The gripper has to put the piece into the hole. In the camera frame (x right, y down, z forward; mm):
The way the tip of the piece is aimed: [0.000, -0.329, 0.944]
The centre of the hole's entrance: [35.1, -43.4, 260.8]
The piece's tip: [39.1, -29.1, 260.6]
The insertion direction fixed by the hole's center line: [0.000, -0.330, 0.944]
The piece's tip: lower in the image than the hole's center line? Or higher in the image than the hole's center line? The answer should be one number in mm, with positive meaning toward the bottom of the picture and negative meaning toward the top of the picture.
13.4
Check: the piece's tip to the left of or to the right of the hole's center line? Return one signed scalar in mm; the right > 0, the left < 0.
4.0
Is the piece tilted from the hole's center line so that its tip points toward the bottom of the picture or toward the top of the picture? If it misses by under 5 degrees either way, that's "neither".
neither
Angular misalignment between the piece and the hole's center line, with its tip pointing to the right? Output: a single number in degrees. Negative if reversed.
0.0
